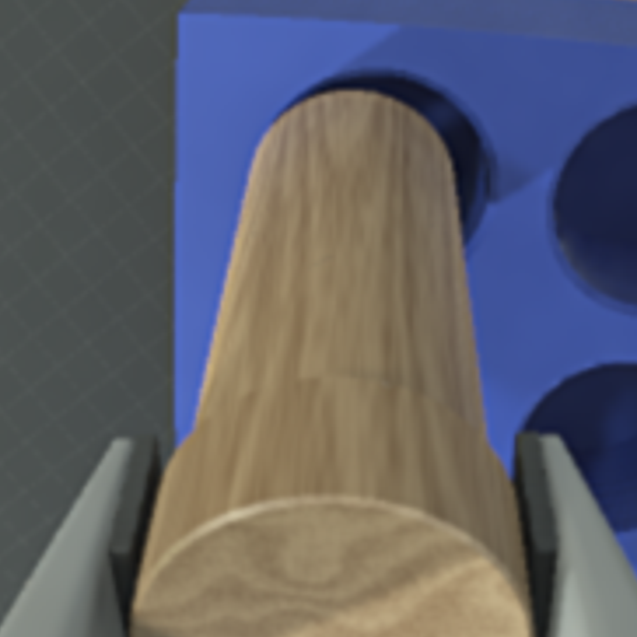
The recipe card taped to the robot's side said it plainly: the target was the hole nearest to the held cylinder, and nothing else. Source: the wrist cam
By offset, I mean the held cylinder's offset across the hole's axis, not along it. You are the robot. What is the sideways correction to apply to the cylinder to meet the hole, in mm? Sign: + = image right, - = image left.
+4 mm
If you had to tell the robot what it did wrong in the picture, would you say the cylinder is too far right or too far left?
I'd say it's too far left.
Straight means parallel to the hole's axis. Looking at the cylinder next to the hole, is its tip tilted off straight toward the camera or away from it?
Its tip is tilted off toward the camera.
